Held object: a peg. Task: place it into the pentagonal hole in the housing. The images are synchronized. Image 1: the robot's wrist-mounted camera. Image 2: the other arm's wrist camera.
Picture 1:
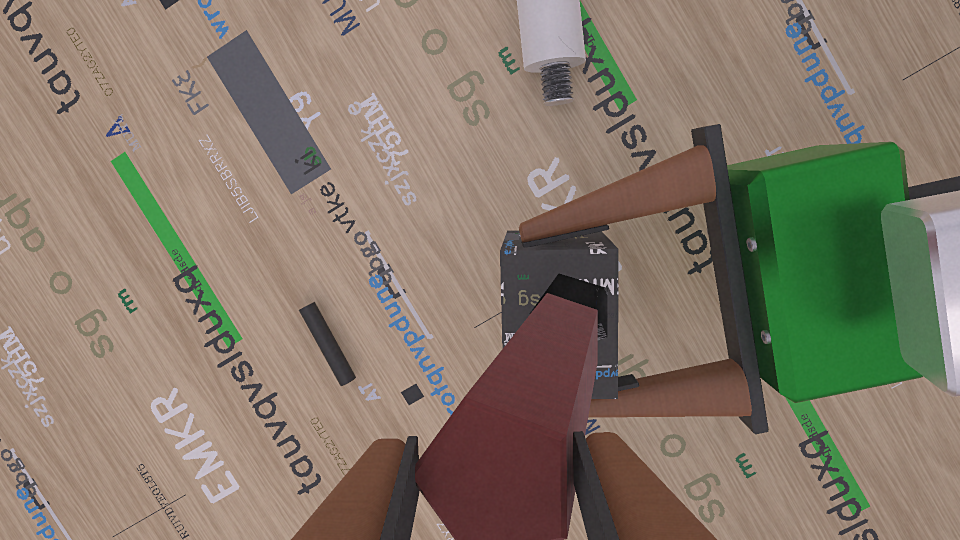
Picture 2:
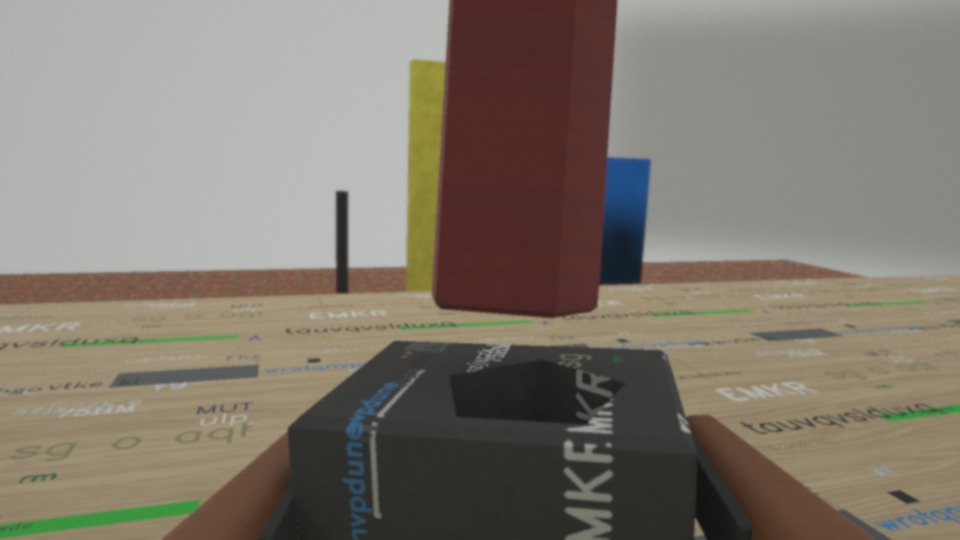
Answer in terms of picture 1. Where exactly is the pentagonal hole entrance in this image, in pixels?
[572, 313]
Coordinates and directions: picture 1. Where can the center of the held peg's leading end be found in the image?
[561, 334]
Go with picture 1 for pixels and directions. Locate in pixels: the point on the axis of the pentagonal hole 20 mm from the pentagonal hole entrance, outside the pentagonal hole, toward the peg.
[576, 328]
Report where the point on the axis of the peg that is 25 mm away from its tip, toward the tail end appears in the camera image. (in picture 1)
[553, 352]
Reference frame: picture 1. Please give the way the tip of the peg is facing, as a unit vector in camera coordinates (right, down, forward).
[0.22, -0.11, 0.97]
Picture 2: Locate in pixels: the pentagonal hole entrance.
[531, 389]
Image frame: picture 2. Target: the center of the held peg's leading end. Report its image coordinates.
[507, 307]
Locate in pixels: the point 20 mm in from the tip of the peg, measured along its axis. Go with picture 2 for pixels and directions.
[515, 186]
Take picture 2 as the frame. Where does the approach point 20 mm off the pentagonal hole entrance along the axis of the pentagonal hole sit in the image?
[530, 264]
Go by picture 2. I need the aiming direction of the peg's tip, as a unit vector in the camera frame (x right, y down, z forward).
[-0.06, 1.00, 0.02]
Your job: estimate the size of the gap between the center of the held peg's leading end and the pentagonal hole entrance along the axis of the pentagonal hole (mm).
12.1
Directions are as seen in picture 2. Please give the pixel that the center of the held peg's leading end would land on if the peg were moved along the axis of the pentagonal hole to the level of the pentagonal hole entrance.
[508, 378]
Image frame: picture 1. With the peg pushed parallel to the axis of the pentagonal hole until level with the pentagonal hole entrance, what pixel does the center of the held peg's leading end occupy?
[559, 325]
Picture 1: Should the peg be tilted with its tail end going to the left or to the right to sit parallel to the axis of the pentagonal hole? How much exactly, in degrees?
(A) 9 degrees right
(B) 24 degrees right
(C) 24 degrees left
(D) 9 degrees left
A
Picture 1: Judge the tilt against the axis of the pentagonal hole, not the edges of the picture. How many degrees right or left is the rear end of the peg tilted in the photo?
9° left.
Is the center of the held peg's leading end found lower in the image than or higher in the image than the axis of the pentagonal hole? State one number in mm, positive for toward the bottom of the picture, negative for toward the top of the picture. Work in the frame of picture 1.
+4.5
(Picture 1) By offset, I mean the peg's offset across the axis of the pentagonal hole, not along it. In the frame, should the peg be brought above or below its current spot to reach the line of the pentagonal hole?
Above
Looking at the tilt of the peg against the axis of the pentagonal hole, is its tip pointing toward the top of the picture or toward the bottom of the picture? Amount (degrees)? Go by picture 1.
3 degrees down
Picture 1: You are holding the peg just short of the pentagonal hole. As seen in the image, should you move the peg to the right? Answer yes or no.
Yes
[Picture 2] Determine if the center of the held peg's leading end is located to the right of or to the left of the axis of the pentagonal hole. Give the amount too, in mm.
3.7 mm left
